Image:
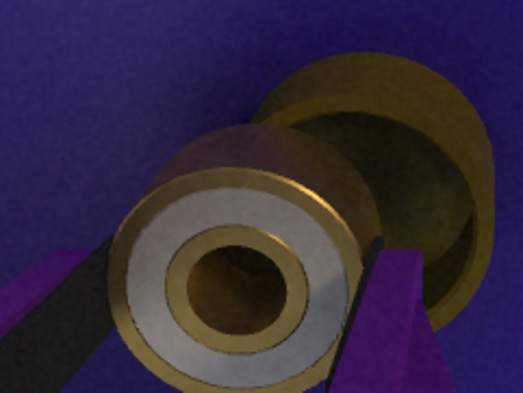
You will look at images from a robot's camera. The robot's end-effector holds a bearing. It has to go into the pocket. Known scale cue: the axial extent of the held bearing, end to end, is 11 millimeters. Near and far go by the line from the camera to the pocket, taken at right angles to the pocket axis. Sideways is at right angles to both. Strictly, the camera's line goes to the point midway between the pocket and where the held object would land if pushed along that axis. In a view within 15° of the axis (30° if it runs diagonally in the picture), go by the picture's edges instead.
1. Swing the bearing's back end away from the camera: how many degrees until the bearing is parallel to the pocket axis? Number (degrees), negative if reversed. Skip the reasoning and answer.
0
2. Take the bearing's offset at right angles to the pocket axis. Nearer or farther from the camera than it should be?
farther
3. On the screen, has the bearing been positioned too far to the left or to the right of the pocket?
It has been positioned too far to the left.
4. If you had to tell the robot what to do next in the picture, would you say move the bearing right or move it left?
I'd say move it right.
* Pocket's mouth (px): (352, 228)
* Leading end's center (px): (261, 234)
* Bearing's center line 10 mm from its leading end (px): (238, 286)
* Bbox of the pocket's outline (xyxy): [231, 115, 472, 335]
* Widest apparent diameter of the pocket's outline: 242 px
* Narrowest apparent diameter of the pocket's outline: 218 px
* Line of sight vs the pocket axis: 33°
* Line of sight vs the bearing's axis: 35°
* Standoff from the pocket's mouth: 0 mm
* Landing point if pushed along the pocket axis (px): (262, 234)
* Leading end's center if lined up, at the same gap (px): (352, 229)
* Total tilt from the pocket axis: 0°
